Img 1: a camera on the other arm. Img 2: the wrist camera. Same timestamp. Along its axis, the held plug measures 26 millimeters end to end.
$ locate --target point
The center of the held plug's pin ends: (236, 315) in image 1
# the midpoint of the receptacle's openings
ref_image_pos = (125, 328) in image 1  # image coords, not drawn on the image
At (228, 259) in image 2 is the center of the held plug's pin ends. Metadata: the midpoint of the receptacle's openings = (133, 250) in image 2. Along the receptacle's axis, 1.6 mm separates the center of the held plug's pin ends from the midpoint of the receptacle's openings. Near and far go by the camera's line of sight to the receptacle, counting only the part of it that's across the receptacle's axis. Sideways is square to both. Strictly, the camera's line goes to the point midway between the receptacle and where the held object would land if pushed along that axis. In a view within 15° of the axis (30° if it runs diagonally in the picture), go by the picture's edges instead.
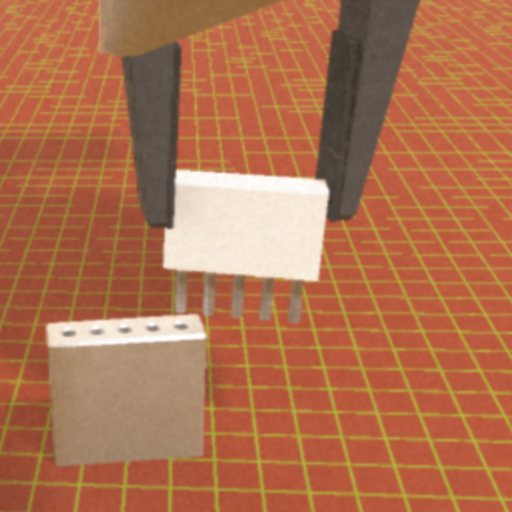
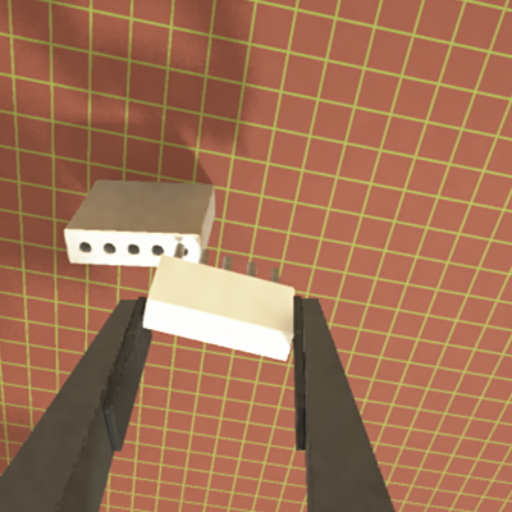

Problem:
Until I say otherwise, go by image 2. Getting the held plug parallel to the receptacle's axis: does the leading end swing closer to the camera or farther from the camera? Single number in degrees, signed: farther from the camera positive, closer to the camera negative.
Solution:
-1
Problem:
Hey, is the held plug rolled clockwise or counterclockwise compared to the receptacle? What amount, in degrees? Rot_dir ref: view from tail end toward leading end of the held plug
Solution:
clockwise, 15°
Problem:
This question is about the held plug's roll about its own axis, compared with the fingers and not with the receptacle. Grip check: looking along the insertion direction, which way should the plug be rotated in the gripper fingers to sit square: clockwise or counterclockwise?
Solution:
Counterclockwise
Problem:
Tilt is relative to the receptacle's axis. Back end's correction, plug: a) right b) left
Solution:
b
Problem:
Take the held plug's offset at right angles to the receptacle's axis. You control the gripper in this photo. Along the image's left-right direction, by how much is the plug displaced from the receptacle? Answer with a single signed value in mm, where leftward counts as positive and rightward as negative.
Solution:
-19.2 mm
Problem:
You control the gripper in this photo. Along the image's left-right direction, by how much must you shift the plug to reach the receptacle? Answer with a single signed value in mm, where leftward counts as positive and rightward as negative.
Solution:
+19.2 mm
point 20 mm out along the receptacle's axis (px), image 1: (123, 227)
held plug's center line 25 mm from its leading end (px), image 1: (246, 186)
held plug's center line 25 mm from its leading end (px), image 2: (219, 328)
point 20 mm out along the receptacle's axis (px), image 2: (110, 301)
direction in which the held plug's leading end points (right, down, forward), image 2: [0.00, -0.59, 0.81]
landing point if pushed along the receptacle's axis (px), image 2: (229, 255)
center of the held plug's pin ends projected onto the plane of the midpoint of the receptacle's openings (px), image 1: (236, 323)
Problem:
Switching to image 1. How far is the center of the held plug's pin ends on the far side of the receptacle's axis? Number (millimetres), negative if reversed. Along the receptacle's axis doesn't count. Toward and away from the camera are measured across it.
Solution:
2.9
